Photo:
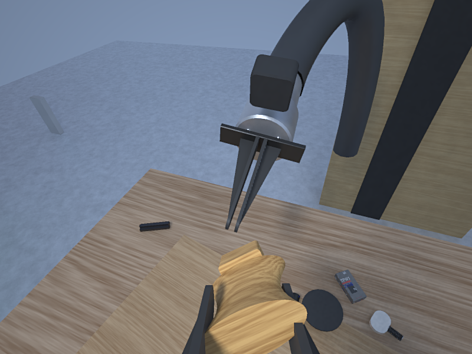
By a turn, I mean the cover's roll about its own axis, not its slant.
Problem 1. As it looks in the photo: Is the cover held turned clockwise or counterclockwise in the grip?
counterclockwise
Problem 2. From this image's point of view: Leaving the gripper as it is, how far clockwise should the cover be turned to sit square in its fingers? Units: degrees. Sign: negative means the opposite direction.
23.7
